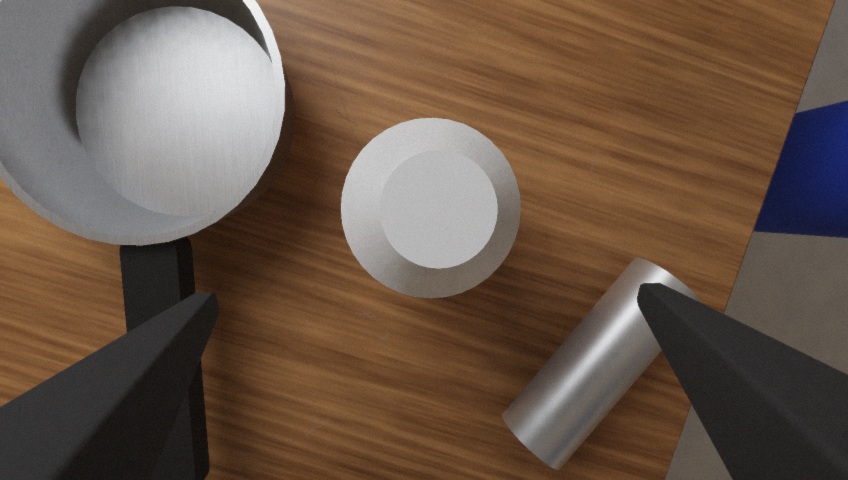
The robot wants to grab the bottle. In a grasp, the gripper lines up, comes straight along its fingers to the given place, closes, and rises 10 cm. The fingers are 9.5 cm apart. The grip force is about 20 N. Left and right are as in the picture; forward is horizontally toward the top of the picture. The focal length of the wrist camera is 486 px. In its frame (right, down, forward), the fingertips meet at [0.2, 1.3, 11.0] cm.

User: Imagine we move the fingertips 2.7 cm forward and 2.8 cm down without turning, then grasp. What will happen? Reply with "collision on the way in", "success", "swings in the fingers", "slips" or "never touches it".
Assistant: success

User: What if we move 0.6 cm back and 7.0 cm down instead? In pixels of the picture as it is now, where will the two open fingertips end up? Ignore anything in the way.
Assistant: [292, 281] and [549, 276]

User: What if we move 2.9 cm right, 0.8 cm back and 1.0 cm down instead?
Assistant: [353, 325] and [731, 315]
